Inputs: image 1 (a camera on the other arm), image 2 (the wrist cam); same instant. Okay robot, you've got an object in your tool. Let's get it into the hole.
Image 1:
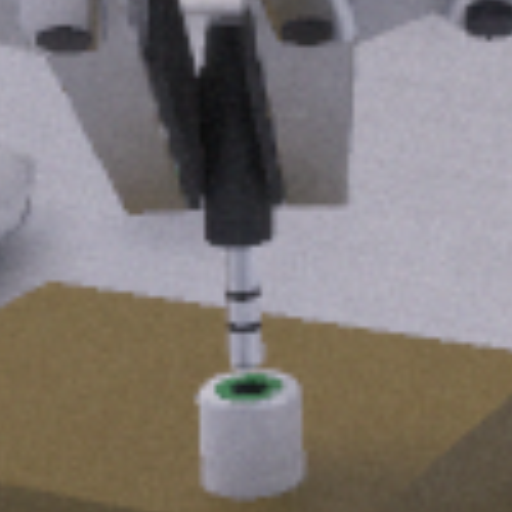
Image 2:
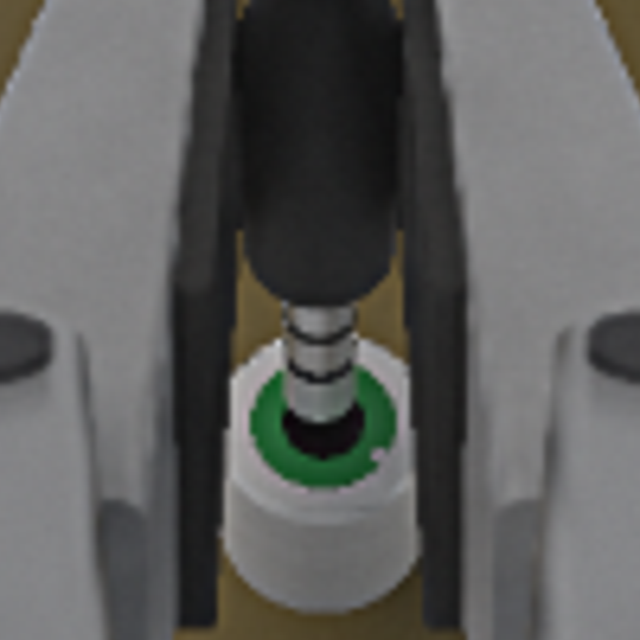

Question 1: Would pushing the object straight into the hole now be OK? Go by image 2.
Yes. It's lined up and straight, so guide it straight in.
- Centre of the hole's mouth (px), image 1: (249, 388)
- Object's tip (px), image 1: (246, 365)
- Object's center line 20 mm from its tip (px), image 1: (237, 181)
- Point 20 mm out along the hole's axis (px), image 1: (240, 204)
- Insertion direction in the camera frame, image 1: [0.02, 0.98, 0.20]
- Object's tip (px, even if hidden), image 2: (320, 394)
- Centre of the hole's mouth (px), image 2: (323, 422)
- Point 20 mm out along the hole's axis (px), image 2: (323, 204)
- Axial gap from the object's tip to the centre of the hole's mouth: 2.4 mm
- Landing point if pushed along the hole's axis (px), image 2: (320, 418)
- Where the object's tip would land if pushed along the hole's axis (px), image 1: (247, 387)
